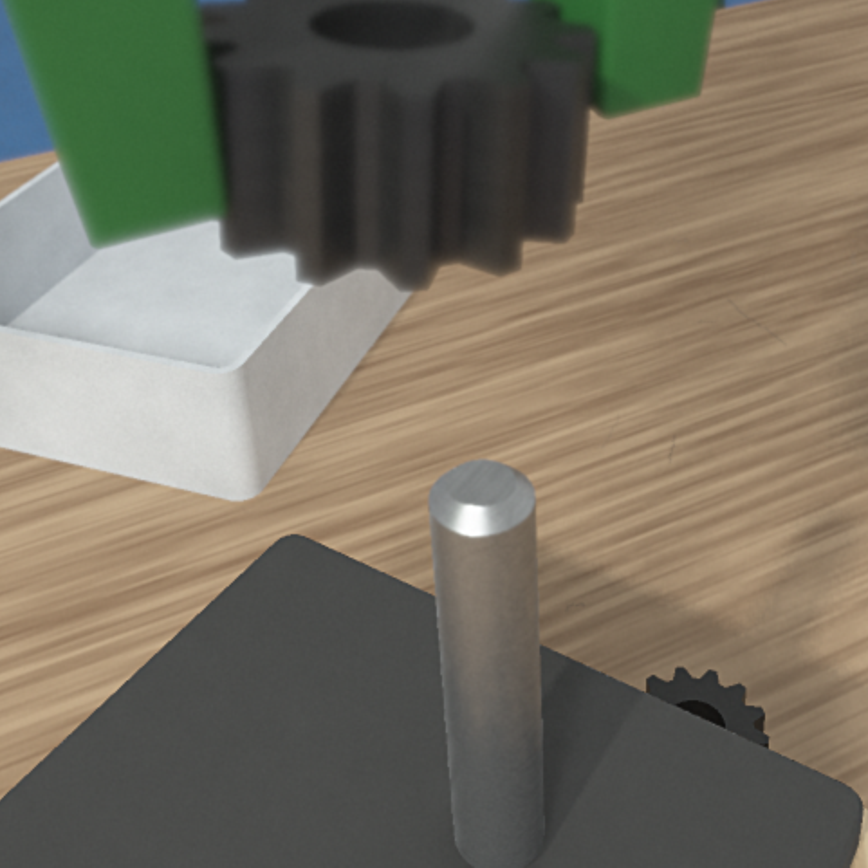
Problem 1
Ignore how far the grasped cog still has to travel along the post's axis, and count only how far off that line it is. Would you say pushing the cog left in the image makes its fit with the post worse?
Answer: Yes
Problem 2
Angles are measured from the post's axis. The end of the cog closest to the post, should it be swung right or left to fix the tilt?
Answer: It should be swung right.
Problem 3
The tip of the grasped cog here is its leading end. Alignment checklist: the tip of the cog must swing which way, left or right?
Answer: right
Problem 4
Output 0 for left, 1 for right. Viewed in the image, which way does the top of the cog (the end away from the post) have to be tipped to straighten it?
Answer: 0
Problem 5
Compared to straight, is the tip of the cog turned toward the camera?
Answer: Yes
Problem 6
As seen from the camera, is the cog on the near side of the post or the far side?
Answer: near
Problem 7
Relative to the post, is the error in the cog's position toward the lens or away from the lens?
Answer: Toward the lens
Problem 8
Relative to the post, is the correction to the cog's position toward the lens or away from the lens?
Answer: Away from the lens
